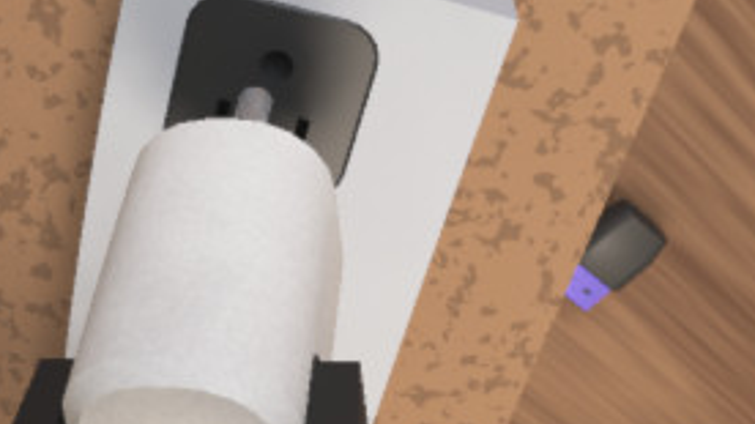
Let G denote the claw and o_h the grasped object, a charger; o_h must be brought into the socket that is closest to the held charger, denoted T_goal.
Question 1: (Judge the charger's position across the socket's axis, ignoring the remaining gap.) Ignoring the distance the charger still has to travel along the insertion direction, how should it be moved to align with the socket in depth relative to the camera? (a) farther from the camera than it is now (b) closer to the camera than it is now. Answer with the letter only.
b
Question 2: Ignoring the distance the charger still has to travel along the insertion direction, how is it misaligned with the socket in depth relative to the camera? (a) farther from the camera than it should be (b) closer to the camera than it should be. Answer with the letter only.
a
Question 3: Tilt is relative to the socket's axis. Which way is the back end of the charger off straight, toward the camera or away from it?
Away from the camera, by 12°.
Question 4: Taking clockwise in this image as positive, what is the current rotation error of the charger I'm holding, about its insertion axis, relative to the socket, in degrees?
-19°
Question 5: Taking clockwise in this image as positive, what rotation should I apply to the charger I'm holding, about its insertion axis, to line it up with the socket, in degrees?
+19°
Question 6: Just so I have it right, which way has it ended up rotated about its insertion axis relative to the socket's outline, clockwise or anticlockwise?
Anticlockwise
